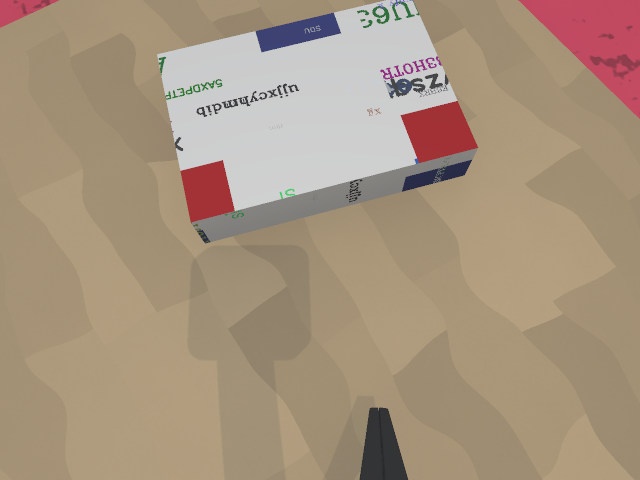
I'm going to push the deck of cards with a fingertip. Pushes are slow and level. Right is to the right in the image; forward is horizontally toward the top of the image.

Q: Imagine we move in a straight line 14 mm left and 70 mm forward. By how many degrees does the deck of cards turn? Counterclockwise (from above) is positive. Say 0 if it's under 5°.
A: 0
